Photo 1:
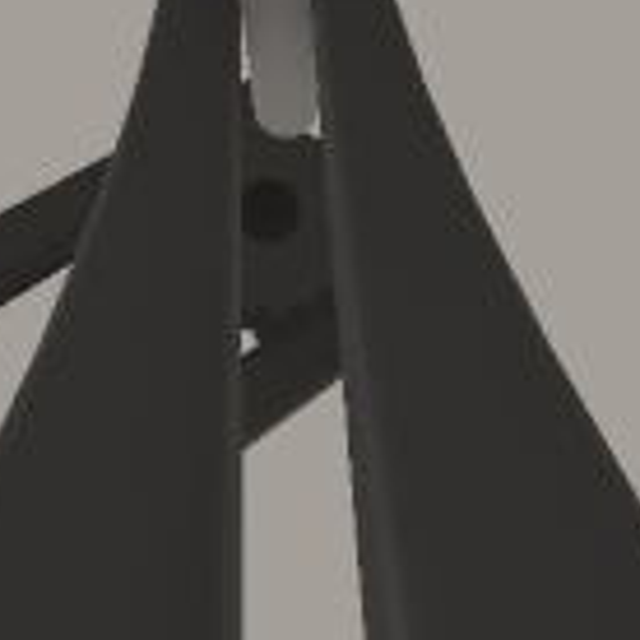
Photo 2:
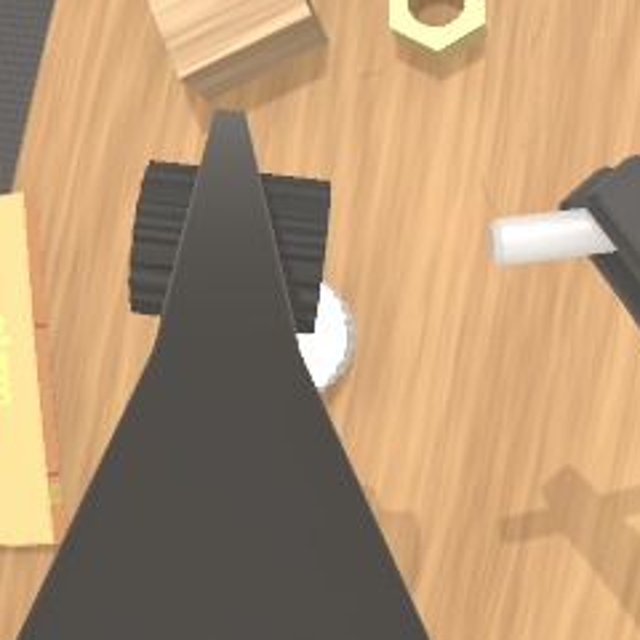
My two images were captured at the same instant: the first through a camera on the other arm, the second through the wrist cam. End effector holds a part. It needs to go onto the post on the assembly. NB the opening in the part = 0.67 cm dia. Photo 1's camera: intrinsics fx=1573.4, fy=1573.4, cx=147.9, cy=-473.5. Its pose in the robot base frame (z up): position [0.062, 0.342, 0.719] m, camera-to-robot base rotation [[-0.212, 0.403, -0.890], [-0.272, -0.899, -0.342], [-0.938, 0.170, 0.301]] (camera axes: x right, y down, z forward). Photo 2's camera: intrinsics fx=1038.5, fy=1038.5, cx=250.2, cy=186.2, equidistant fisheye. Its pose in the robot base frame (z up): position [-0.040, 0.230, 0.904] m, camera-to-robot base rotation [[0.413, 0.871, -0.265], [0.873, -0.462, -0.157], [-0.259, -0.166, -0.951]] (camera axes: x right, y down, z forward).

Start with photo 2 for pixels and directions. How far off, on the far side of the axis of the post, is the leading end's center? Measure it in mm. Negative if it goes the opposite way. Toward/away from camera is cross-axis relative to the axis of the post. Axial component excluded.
-3.1
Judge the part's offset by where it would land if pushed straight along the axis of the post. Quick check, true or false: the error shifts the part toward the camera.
True
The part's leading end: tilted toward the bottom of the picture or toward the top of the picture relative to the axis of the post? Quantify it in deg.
13 degrees down
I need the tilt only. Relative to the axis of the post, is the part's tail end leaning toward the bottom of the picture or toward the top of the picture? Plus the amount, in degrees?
13 degrees up
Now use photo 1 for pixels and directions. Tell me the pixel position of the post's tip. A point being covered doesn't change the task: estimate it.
(287, 110)
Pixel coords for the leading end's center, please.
(269, 210)
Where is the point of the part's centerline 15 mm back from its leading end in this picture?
(275, 238)
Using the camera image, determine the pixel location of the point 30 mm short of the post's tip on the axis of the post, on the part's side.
(300, 242)
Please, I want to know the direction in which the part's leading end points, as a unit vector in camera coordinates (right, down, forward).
[-0.11, -0.57, -0.82]
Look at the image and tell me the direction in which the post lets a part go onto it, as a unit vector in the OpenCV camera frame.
[-0.11, -0.74, -0.67]
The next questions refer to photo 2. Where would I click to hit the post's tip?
(491, 243)
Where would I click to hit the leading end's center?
(321, 257)
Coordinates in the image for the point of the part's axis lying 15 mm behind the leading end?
(207, 244)
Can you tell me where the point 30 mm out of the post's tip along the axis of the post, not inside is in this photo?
(271, 268)
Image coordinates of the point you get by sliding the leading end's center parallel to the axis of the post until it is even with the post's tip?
(495, 237)
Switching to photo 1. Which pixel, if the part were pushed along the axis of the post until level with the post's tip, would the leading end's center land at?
(255, 106)
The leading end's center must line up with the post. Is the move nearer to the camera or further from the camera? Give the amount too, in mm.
0.8 mm nearer
